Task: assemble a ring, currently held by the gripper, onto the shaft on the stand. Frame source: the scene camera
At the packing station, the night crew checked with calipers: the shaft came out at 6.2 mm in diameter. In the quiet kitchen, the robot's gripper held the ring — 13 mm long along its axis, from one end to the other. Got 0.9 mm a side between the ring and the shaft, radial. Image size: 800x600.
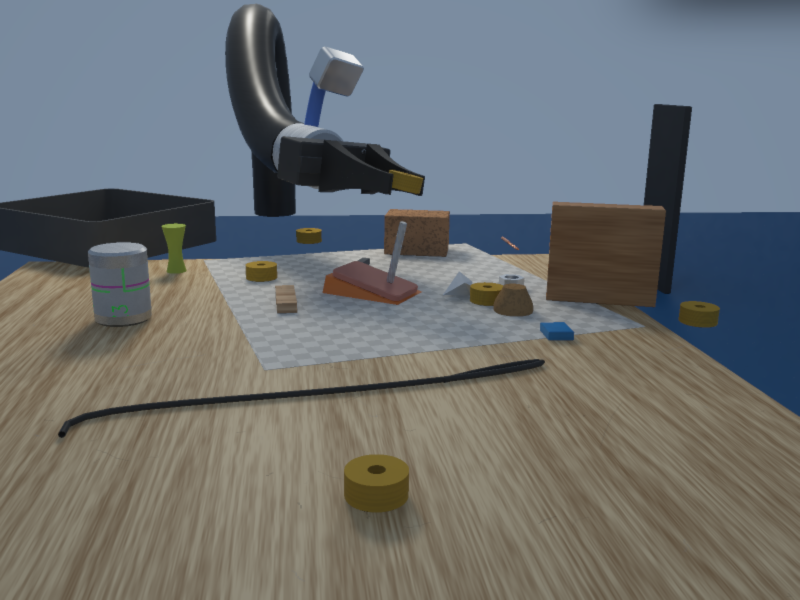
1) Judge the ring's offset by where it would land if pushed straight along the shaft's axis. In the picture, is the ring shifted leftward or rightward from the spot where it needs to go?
It's shifted leftward.
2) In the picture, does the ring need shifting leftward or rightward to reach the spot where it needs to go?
It needs shifting rightward.
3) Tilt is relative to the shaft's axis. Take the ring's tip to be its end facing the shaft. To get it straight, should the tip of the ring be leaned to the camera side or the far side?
Lean it 10° to the far side.
